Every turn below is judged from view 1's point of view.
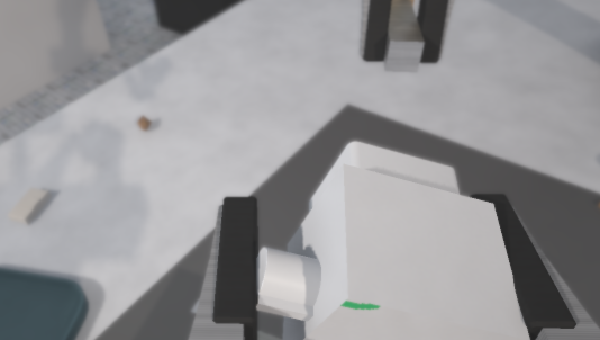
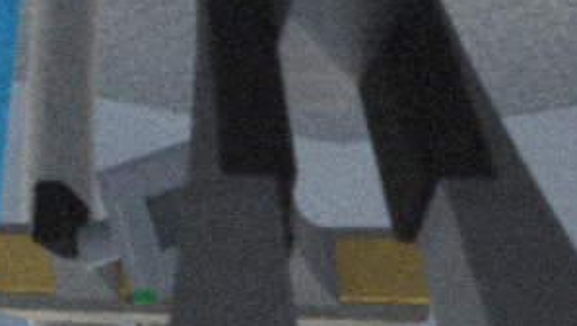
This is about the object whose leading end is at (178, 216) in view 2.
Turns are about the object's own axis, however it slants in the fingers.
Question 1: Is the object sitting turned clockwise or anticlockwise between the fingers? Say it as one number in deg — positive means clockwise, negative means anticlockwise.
18

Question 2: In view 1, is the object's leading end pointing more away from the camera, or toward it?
away

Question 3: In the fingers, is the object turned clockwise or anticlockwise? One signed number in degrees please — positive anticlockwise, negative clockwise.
-18
